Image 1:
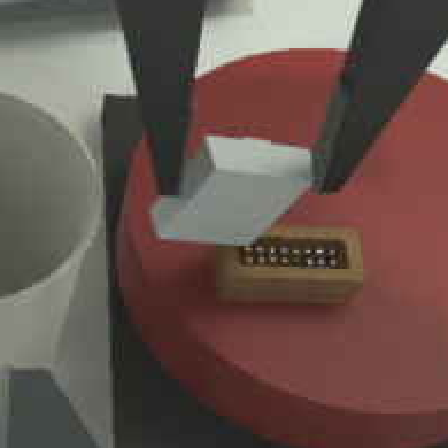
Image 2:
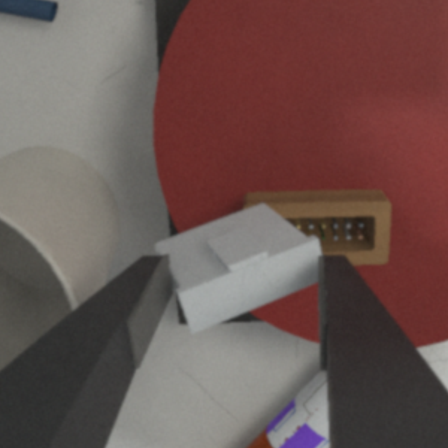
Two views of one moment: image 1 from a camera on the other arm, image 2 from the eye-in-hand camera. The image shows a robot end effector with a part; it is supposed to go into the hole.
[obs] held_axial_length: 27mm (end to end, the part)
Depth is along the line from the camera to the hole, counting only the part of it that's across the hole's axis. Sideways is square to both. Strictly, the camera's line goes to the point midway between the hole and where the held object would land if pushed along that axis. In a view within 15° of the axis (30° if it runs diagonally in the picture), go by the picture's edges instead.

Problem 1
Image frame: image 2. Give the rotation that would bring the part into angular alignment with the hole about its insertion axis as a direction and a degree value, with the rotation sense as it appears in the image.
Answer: clockwise 12.0 deg
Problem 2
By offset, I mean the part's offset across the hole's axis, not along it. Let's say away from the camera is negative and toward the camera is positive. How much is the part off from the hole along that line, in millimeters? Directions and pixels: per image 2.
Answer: +2.6 mm
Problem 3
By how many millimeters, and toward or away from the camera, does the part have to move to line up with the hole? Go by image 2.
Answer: 2.6 mm away from the camera.
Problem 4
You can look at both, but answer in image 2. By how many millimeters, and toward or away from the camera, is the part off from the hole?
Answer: 2.6 mm toward the camera.
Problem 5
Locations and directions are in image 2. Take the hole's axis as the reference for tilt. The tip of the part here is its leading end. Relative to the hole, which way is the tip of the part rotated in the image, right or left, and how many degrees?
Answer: Left, 20.1 degrees
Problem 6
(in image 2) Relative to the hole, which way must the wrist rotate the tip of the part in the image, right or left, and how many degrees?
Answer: Right, 20.1 degrees
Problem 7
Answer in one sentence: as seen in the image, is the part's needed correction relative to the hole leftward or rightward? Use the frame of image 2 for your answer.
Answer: Its needed correction is rightward.
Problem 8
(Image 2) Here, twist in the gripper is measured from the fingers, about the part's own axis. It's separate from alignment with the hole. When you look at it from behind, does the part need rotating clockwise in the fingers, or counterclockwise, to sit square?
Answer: clockwise
